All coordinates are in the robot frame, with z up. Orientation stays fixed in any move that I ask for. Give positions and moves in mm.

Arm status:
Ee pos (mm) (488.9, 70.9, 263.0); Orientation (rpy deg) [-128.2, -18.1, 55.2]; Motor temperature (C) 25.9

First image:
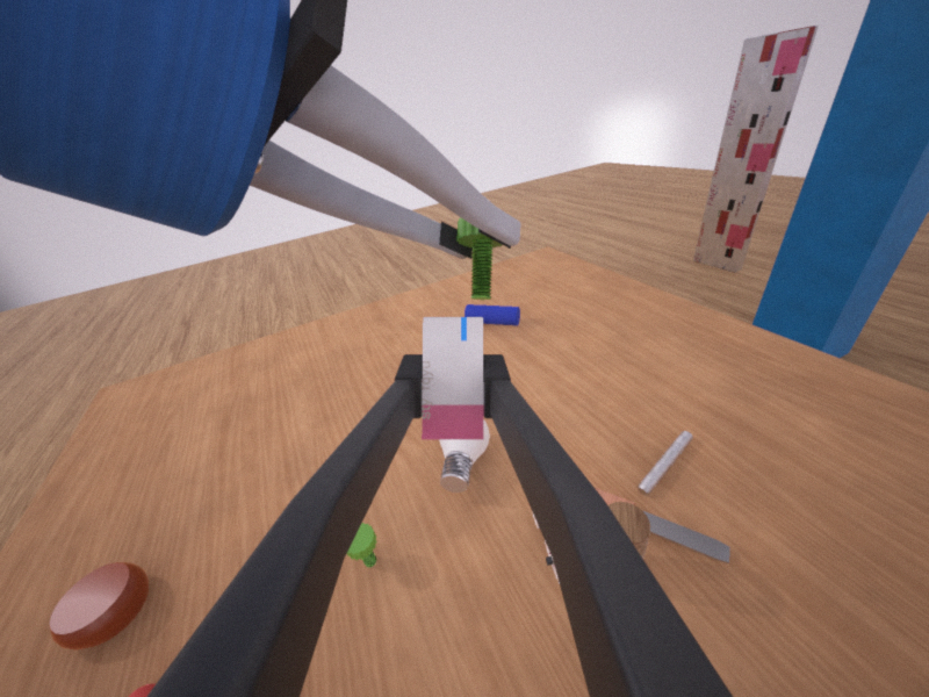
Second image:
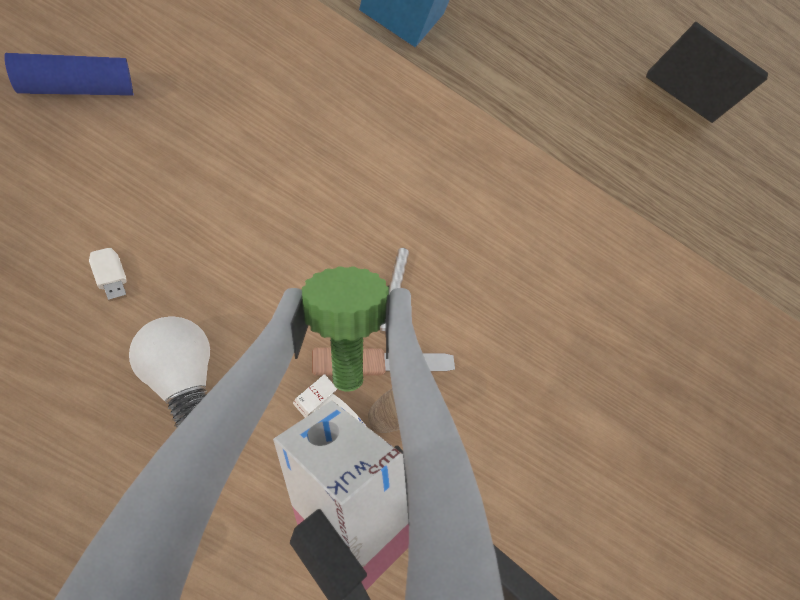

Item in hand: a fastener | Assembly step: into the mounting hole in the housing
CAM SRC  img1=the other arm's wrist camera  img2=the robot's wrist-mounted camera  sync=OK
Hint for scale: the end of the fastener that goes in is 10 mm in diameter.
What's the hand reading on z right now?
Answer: 263.0
